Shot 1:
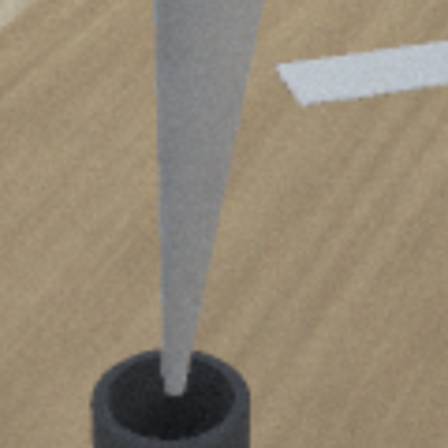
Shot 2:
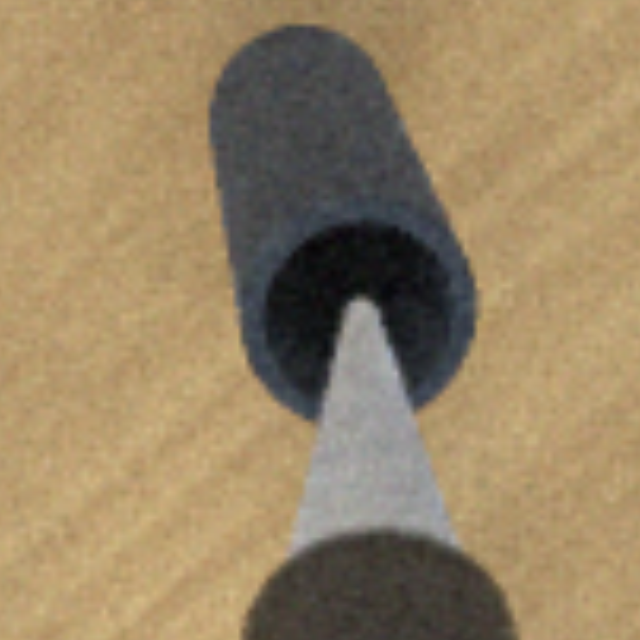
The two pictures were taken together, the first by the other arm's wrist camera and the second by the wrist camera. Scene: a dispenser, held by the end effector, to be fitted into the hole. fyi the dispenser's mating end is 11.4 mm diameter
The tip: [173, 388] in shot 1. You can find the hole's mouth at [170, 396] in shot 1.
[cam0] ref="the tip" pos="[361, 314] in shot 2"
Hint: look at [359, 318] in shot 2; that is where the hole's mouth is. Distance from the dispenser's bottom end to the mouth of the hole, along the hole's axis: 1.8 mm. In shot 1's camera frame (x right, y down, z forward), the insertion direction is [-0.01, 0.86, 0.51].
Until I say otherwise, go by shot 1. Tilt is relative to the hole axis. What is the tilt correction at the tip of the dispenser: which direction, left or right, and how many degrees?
Right, 5°

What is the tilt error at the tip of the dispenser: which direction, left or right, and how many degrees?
Left, 5°

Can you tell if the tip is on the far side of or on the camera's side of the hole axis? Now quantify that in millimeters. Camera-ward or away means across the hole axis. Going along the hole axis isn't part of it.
Camera's side, 0.8 mm

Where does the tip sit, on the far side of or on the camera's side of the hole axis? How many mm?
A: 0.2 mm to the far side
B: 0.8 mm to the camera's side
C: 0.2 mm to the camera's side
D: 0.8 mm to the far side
B

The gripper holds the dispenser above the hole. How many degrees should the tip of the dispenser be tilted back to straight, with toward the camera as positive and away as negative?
-2°

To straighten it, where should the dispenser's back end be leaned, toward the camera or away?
It should be leaned toward the camera.

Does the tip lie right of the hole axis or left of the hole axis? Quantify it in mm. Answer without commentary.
Right, 0.4 mm

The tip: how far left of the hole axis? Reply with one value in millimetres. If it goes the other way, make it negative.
-0.4
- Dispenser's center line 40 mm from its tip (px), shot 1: [202, 67]
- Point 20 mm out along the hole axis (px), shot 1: [167, 249]
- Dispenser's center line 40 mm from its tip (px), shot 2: [373, 550]
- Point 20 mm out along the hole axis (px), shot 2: [391, 421]
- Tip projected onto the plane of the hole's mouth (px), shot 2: [358, 306]
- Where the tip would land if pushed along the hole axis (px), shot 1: [174, 401]
